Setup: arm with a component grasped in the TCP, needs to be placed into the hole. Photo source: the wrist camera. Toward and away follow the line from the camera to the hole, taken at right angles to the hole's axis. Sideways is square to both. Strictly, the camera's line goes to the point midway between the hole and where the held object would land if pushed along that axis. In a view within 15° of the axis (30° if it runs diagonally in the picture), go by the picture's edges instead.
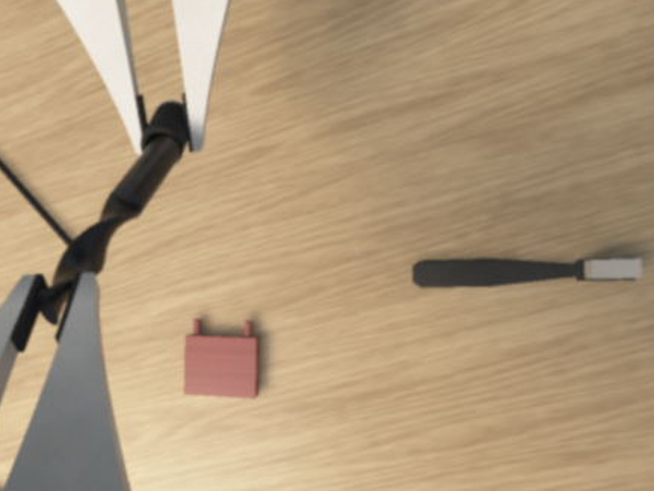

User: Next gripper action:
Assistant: Tilt the component's tail end 7.4° right and 5.4° towards the camera, pivoting on its leading end. Move the component 1.8 mm left and 1.1 mm away from the camera. Then slide it straight in.
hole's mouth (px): [161, 147]
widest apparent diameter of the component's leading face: 26 px
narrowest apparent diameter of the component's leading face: 20 px
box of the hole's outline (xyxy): [144, 131, 178, 163]
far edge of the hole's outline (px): [155, 161]
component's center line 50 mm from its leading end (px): [110, 224]
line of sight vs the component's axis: 35.8°
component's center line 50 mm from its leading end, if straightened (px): [134, 223]
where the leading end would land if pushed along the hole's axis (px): [166, 147]
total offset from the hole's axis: 2.1 mm
